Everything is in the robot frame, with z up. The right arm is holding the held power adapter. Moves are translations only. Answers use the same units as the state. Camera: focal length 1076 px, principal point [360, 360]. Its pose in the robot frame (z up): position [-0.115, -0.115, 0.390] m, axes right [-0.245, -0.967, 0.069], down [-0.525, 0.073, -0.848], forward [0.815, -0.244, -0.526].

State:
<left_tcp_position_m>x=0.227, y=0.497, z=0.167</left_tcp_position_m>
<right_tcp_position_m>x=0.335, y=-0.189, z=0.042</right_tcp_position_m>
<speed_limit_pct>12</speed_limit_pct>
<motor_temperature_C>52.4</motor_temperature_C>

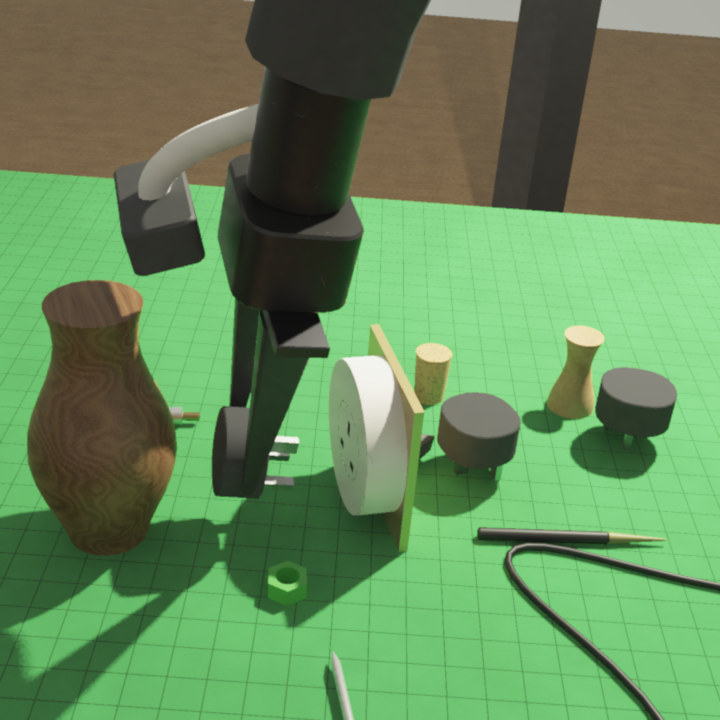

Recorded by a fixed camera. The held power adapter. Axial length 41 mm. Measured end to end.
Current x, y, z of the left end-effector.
x=0.227, y=0.497, z=0.167
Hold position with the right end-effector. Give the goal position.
x=0.335, y=-0.189, z=0.042
